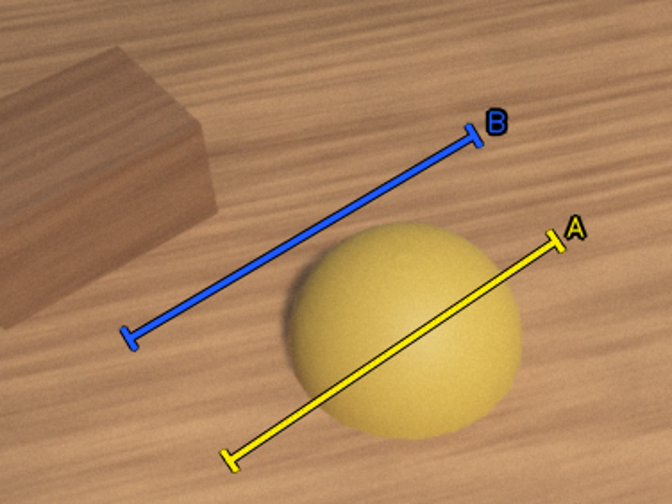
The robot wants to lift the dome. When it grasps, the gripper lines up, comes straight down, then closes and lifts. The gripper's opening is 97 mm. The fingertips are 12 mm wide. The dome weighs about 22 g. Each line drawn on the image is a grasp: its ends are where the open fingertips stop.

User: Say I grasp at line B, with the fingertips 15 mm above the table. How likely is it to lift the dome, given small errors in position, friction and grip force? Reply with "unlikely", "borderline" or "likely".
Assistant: unlikely
